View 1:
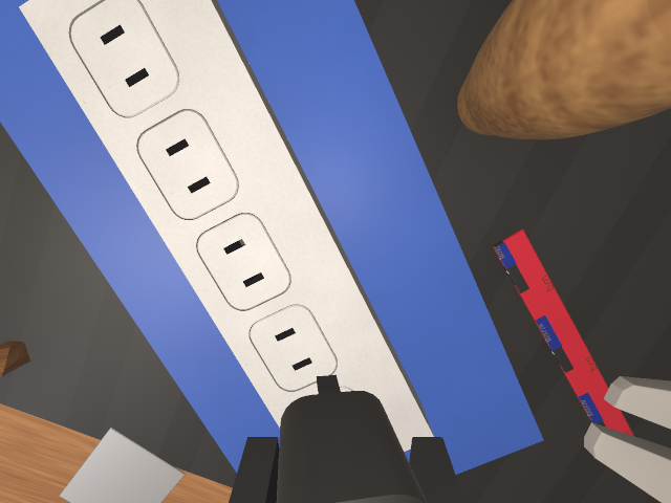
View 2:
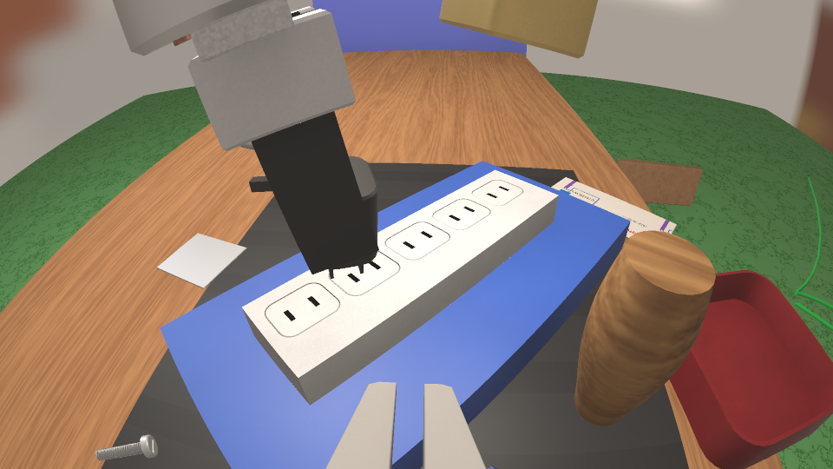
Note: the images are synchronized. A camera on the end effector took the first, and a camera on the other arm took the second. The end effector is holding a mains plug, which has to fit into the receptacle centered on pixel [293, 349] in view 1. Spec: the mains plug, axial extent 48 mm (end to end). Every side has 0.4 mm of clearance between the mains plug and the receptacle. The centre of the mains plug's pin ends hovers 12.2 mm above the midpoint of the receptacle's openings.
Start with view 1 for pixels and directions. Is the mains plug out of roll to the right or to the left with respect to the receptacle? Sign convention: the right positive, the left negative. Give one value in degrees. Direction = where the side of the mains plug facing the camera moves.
26

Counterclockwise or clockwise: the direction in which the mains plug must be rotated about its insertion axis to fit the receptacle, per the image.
counterclockwise

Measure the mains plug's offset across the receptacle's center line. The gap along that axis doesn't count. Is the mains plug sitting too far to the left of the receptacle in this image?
No

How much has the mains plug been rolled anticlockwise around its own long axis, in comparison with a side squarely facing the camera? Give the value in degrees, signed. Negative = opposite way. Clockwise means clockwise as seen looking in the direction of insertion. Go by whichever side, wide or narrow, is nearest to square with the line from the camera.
-9

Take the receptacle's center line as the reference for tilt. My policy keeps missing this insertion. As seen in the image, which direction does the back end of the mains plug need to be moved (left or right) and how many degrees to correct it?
Left, 8 degrees

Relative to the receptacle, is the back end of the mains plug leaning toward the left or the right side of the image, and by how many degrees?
Toward the right side, 8 degrees

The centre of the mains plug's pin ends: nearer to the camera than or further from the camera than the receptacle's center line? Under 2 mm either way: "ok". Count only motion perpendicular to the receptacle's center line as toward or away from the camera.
further

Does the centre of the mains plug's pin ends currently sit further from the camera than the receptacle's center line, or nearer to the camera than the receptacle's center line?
further
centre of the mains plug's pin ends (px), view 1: (326, 395)
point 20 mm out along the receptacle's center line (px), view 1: (283, 384)
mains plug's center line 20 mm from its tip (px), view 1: (335, 442)
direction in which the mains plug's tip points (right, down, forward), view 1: [-0.14, -0.15, 0.98]
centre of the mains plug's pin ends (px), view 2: (345, 271)
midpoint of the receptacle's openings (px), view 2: (364, 271)
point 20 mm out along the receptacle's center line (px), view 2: (359, 236)
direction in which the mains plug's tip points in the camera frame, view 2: [-0.07, 0.74, 0.67]
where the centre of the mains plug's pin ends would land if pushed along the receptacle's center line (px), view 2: (349, 292)
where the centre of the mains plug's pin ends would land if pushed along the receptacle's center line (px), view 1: (327, 373)
